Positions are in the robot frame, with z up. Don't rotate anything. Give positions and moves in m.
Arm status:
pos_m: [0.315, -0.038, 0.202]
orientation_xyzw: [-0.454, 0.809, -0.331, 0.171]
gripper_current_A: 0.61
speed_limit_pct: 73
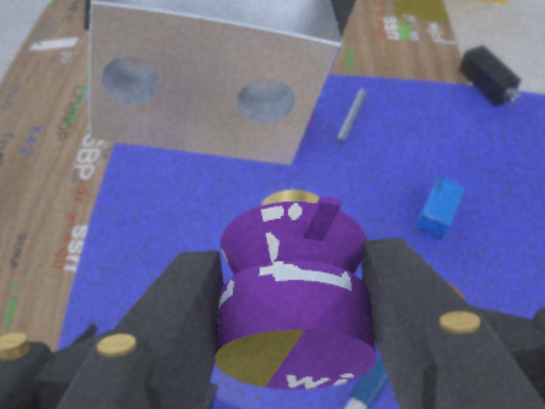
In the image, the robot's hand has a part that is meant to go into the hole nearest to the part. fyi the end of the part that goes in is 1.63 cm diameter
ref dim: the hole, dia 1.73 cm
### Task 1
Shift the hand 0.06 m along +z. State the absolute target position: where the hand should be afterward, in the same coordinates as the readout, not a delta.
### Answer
[0.315, -0.038, 0.262]

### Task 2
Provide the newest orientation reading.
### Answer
[-0.454, 0.809, -0.331, 0.171]
